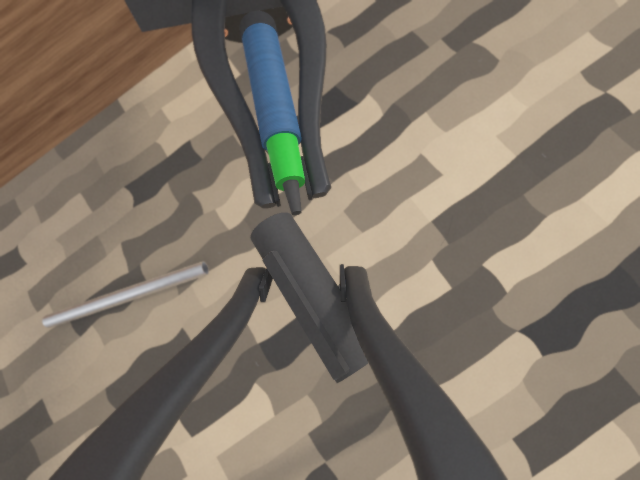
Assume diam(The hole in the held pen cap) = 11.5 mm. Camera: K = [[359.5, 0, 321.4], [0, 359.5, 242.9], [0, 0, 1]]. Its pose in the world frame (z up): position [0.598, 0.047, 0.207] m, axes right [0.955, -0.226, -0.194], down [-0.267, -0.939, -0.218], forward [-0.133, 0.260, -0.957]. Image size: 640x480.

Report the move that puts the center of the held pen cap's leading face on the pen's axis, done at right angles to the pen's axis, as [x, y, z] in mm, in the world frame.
[8.8, -0.1, -1.0]
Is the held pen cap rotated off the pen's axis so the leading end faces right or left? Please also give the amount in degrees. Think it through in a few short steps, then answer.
Leading end at [271, 226]
30 mm back along its center line: [321, 307]
If it were straight, that would be at [288, 321]
The difference has a component of 35.6 px right
At about 3.48 px/mm, that's 35.6 / 3.48 = 10.2 mm
Its tail end leans asin(10.2 / 30) = 20° that way, so its leading end points left
Final answer: Left, 20°
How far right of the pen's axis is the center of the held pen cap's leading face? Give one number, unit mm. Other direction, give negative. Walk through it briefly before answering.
Leading end at [271, 226], pen at [296, 213]
Gap along the axis ≈ 2.6 mm
Pushed straight on, it lands at [269, 219]
Its miss has a component of 27.8 px left
Scale that way ≈ 3.17 px/mm
Offset = 27.8 / 3.17 = 8.8 mm
Final answer: -8.8
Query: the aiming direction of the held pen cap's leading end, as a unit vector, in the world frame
[-0.33, 0.94, 0.00]
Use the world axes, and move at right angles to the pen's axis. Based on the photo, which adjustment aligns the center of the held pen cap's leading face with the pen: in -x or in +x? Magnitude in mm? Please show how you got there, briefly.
Move right ≈ 8.8 mm, along [0.97, -0.02, -0.23]
Move away from the camera ≈ -1.0 mm, along [-0.23, -0.07, -0.97]
x: 8.8 × 0.97 + -1.0 × -0.23 = 8.8 mm
Final answer: +x, 8.8 mm
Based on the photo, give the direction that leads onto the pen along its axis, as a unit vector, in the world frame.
[0.00, 1.00, -0.08]
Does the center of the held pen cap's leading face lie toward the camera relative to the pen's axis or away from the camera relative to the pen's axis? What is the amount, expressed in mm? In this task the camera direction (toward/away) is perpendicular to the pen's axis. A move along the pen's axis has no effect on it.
Away, 1.0 mm
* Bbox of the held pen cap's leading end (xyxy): [249, 211, 291, 241]
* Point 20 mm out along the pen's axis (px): [309, 273]
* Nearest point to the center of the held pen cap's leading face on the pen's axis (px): [298, 220]
